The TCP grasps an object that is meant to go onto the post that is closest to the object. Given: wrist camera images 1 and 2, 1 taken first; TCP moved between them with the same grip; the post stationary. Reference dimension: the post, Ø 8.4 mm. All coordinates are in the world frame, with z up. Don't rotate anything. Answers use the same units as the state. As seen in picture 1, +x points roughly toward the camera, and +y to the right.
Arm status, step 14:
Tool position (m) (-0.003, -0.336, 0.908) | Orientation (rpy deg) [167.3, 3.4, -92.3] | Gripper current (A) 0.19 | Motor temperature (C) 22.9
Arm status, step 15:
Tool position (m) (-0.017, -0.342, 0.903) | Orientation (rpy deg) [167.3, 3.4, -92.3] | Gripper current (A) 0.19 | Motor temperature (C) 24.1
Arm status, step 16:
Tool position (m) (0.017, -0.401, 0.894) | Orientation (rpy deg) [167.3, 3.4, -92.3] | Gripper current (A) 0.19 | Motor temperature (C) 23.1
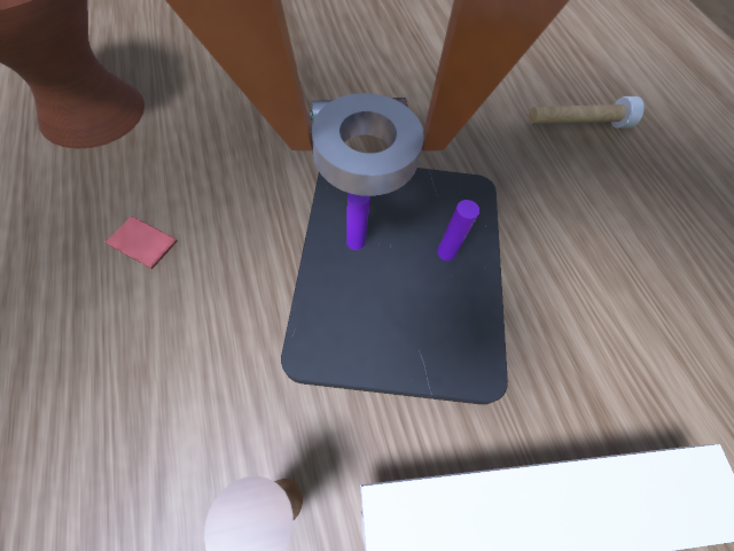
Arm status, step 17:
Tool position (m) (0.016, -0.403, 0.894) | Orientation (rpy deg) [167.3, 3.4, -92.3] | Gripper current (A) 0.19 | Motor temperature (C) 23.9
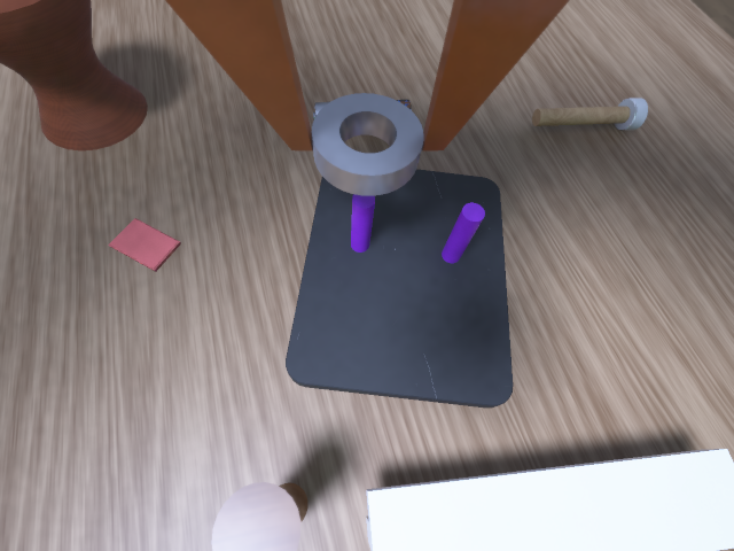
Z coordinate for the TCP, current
0.894

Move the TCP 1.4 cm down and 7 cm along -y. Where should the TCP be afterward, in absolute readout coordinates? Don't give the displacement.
(0.016, -0.473, 0.880)
